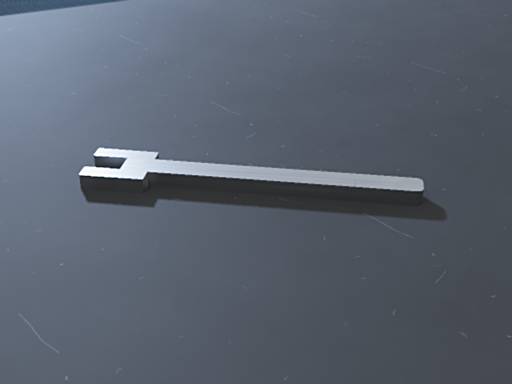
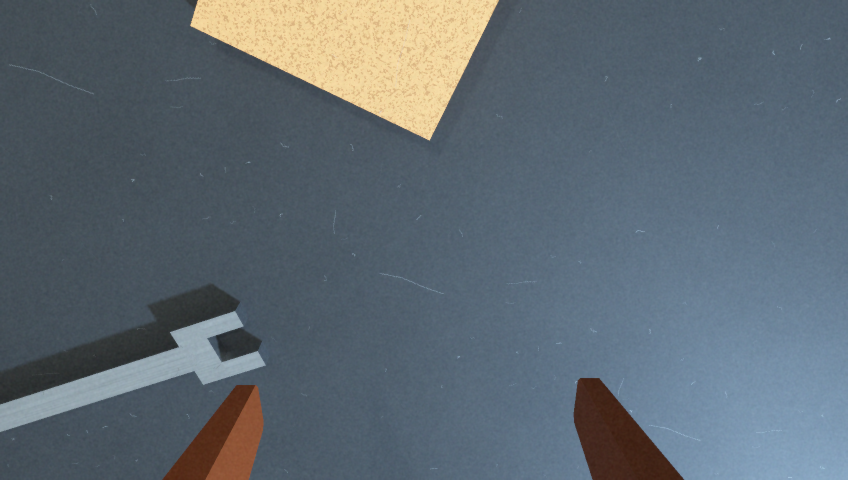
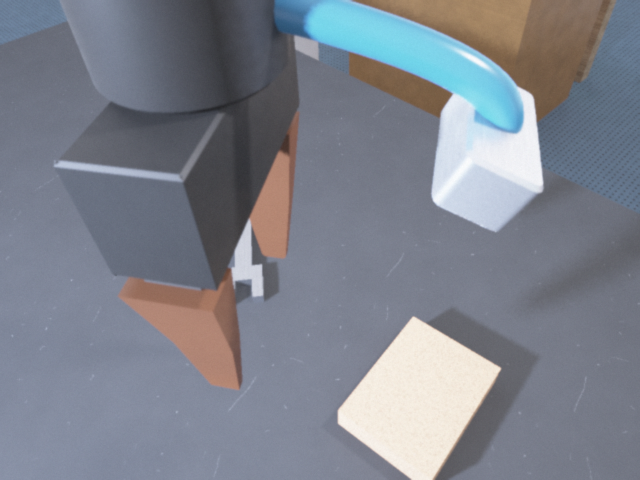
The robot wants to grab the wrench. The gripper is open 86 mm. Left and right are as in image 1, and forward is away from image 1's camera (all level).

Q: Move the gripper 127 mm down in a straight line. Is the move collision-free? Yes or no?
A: No
